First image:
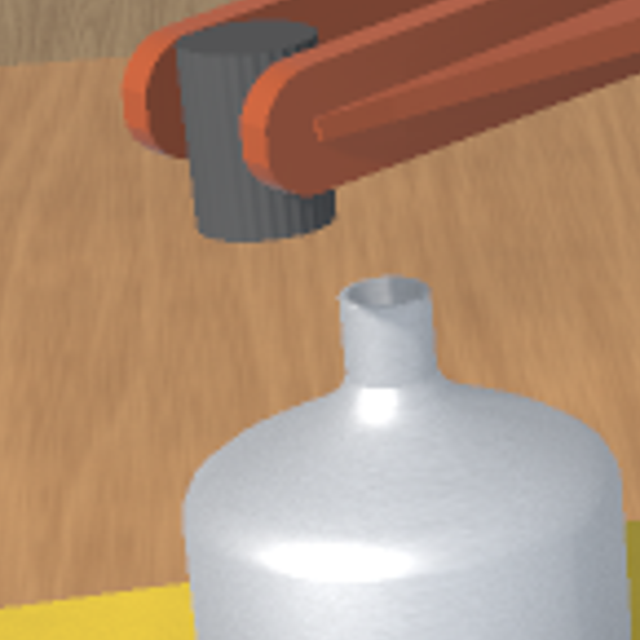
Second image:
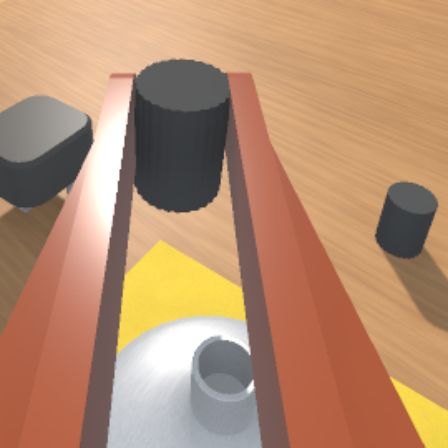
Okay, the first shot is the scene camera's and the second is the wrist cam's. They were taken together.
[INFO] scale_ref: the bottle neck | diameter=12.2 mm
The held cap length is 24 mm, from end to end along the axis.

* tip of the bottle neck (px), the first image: (384, 291)
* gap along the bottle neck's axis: 19.6 mm
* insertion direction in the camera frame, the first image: [0.04, 0.92, 0.39]
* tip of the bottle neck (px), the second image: (226, 365)
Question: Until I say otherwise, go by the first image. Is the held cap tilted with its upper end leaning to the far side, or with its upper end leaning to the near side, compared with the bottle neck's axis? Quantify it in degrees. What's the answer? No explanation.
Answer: far side, 3°
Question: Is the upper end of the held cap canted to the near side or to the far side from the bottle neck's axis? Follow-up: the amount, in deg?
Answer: far side, 3°
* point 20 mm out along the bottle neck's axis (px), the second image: (233, 293)
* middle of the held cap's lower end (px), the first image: (267, 221)
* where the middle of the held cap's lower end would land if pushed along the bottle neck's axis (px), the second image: (175, 248)
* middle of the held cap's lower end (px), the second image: (176, 181)
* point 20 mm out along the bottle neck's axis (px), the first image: (371, 149)
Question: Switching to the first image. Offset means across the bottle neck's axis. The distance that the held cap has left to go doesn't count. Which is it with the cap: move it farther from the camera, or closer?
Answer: Move it farther from the camera, 24.2 mm.
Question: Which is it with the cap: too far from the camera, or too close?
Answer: Too close to the camera, 24.2 mm.
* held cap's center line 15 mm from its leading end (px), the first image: (254, 105)
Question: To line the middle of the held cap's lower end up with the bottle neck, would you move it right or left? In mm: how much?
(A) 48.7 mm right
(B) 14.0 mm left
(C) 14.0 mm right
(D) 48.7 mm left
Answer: C
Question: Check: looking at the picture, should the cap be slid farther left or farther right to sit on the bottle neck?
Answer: Farther right
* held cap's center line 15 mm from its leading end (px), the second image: (181, 121)
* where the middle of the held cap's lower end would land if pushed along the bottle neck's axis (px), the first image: (282, 367)
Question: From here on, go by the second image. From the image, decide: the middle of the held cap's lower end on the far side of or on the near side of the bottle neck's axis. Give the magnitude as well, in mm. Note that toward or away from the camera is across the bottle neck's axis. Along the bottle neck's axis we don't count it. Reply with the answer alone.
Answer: far side, 25.7 mm
